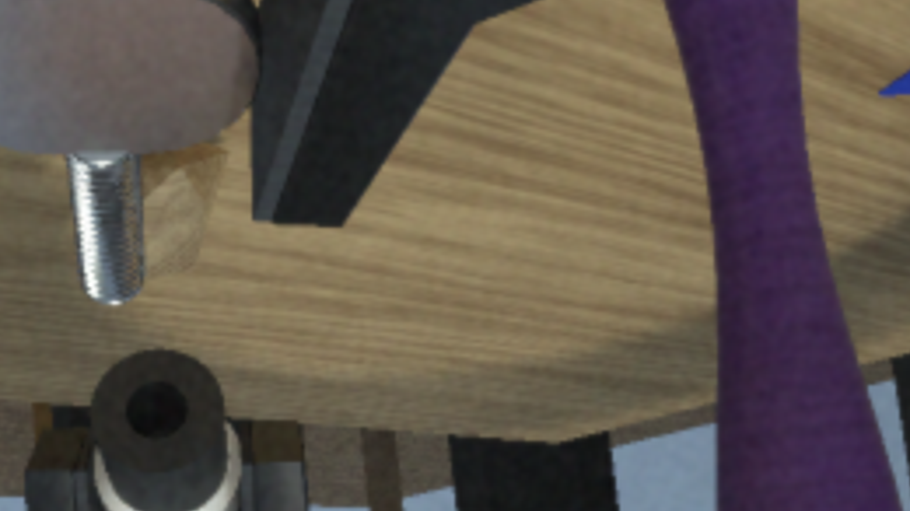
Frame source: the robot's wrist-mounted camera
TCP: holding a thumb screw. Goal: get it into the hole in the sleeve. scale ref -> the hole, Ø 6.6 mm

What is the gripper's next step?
Swing the thumb screw's rear end 5° left and 5° to the near side, pivoting on its leading end. Shift the thumb screw 1.6 mm right and 2.5 mm to the near side. Then guide it straight in.
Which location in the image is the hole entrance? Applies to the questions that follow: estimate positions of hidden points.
(157, 410)
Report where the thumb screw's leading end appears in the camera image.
(112, 278)
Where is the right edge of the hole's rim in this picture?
(187, 403)
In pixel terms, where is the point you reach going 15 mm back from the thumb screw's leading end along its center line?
(104, 164)
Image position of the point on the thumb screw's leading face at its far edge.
(106, 251)
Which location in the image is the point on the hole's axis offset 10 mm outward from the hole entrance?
(148, 368)
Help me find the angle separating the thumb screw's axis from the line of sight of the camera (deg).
35
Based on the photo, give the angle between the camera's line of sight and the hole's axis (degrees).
24
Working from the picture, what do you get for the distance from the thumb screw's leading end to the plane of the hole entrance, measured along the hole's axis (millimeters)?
24.0
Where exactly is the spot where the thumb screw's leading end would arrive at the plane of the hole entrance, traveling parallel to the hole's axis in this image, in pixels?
(137, 391)
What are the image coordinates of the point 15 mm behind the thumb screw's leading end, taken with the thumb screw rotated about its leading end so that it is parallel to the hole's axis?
(90, 181)
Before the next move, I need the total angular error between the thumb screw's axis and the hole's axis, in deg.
7
